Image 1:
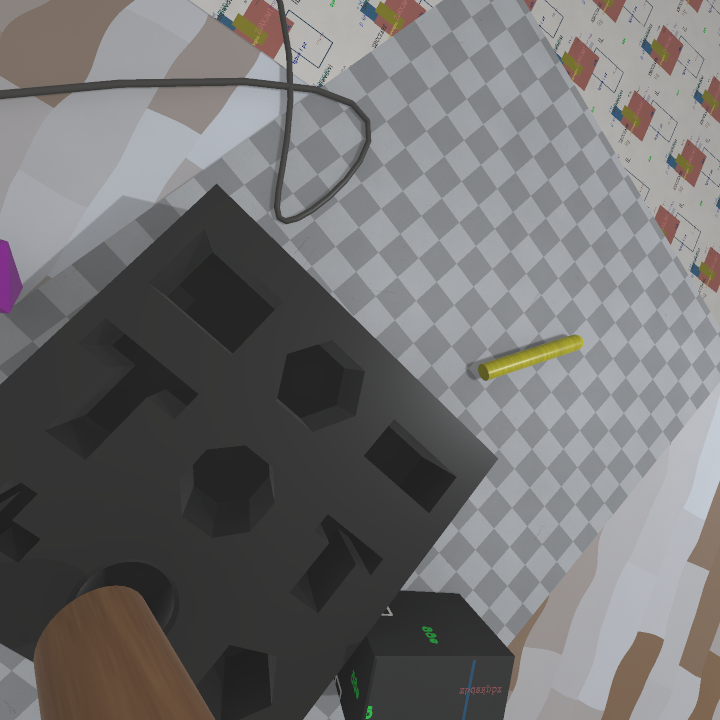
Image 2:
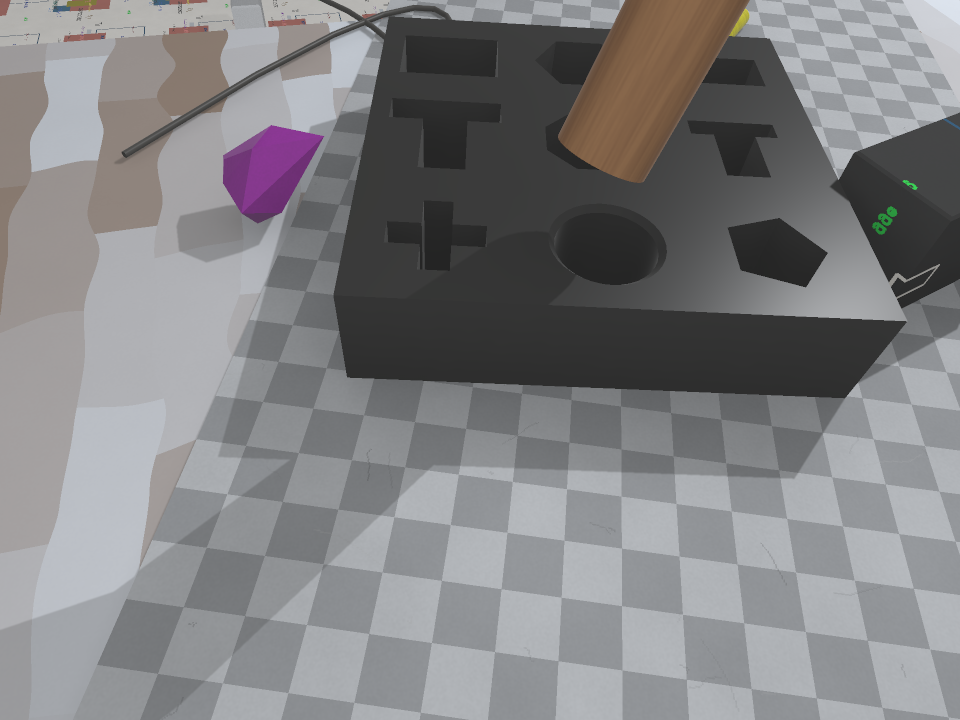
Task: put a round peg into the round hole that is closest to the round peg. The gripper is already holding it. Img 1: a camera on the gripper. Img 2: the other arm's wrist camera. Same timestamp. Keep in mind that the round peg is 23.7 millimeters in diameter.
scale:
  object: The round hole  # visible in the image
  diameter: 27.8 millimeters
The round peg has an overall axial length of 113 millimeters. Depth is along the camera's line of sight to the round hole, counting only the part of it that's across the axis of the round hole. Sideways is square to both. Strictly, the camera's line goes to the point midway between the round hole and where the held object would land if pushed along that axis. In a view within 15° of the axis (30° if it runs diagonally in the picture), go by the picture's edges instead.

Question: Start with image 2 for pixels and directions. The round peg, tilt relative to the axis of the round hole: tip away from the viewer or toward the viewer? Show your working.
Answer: If it were straight, the round peg would be seen about 55° from end-on
It's seen about 78° from end-on
Its rear end leans 78 - 55 = 23° away from the viewer, so its tip points toward the viewer
Answer: Toward
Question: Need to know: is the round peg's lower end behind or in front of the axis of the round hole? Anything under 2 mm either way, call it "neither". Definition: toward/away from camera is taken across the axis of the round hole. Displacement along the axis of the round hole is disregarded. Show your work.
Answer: Image 2: tip at x=601, y=157, round hole at x=607, y=242
Image 1: tip at x=95, y=636, round hole at x=123, y=610
Let g be the gap along the axis, d the offset away from image 2's camera, and s the offset to the right in image 2
s ≈ -6.5 mm
In image 2 it looks 19.4 mm out along the axis: 0.76 g + 0.66 d + 0.01 s = 19.4
In image 1 it looks 6.2 mm out along the axis: 0.54 g - 0.72 d + 0.44 s = 6.2
Solving: g = 22.1 mm, d = 4.0 mm
Answer: Behind
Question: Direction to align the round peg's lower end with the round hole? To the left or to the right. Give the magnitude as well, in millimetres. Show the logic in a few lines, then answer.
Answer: Tip at x=601, y=157, round hole at x=607, y=242
Gap along the axis ≈ 22.2 mm
Pushed straight in, it lands at x=585, y=227
Its miss has a component of 24.5 px to the left
Scale that way ≈ 3.79 px/mm
Offset = 24.5 / 3.79 = 6.5 mm
Answer: Right, 6.5 mm
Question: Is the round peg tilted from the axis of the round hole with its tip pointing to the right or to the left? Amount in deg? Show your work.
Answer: Tip at x=601, y=157
30 mm back along its center line: x=667, y=34
If it were straight, that would be at x=628, y=36
The difference has a component of 38.0 px to the right
At about 4.69 px/mm, that's 38.0 / 4.69 = 8.1 mm
Its rear end leans asin(8.1 / 30) = 16° that way, so its tip points to the left
Answer: Left, 16 deg
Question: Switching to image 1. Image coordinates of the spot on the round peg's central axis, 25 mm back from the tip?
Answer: x=119, y=704
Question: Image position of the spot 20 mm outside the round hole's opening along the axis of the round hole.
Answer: x=99, y=660
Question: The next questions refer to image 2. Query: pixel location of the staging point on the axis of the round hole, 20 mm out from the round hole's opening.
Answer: x=623, y=180
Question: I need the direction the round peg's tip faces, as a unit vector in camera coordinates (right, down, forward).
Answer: [-0.40, 0.76, 0.51]
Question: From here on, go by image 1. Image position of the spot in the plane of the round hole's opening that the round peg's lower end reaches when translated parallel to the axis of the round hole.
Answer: x=122, y=585
